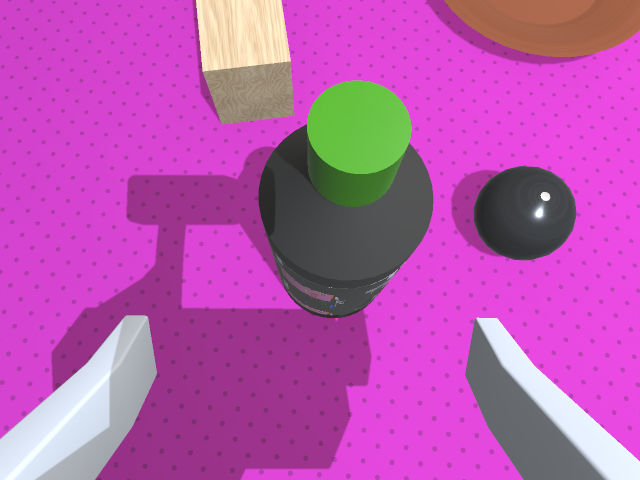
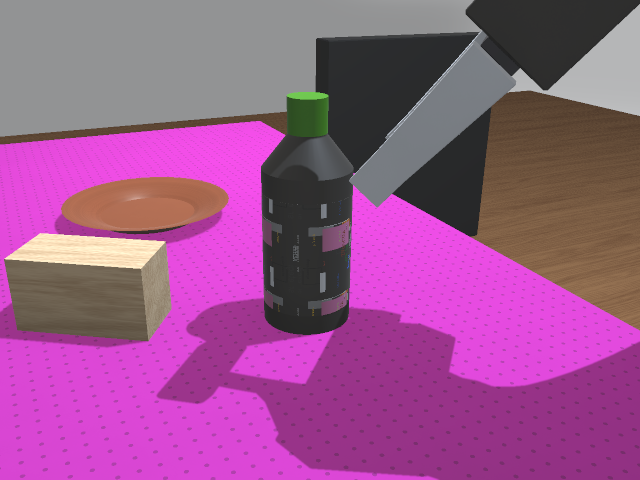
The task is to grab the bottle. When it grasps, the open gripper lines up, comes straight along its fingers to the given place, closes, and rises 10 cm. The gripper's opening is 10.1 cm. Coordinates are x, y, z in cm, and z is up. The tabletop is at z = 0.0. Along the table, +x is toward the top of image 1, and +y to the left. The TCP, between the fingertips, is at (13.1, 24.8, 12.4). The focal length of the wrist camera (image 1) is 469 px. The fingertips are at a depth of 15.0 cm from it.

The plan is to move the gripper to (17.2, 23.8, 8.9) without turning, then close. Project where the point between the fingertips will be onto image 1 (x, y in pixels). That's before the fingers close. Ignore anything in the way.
(335, 249)

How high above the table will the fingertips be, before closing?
8.9 cm

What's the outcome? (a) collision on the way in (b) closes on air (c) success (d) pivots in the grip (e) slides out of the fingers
c

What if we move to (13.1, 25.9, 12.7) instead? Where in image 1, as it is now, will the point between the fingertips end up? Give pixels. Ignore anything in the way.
(277, 346)

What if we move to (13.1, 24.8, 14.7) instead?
(312, 342)

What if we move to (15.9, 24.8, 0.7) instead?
(312, 308)

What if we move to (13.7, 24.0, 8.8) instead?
(332, 335)
